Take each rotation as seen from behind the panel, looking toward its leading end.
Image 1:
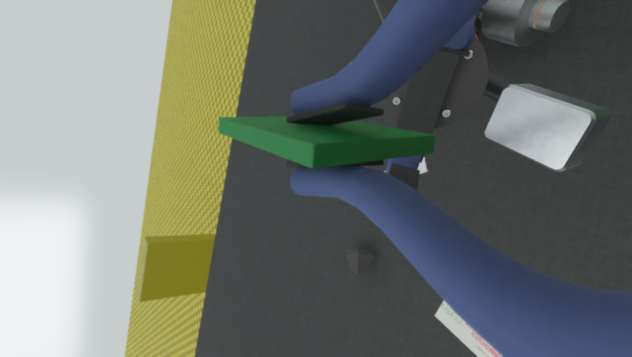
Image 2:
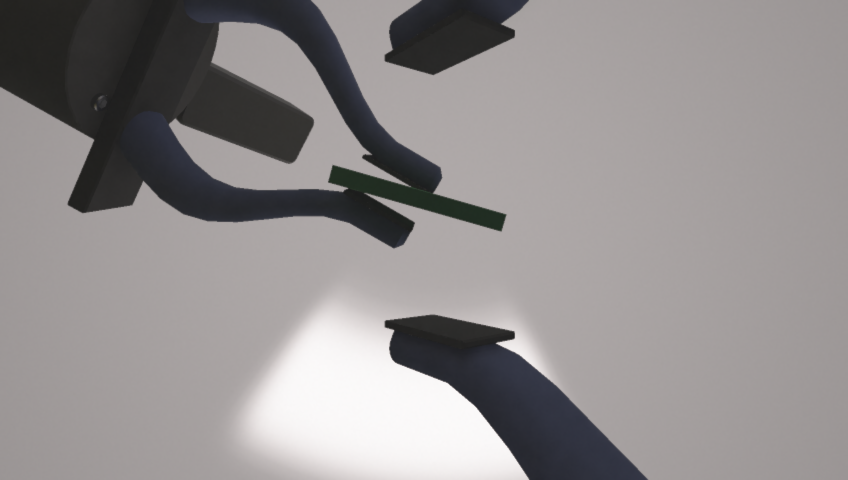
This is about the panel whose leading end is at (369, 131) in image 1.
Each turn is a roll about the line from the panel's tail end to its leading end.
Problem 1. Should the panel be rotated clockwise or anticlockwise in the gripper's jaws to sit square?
anticlockwise
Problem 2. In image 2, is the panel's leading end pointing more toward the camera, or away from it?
toward
